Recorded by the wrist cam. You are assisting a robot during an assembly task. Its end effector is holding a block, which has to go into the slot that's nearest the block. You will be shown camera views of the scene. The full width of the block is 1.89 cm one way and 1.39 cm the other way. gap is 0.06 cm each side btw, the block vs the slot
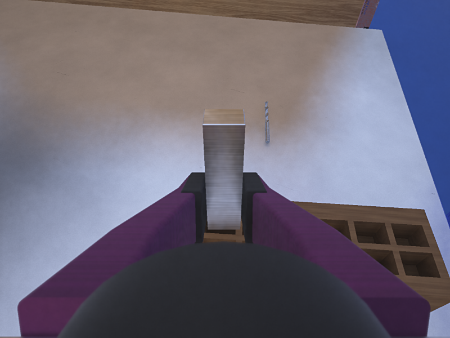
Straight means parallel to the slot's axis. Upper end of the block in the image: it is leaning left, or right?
left
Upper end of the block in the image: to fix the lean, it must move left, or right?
right
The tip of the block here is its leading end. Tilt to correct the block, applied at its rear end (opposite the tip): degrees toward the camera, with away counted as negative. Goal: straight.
12°
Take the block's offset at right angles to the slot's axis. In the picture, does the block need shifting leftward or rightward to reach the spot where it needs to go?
It needs shifting leftward.
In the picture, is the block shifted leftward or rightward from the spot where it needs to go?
It's shifted rightward.
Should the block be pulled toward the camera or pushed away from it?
pushed
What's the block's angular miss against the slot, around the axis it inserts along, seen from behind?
3 degrees counterclockwise
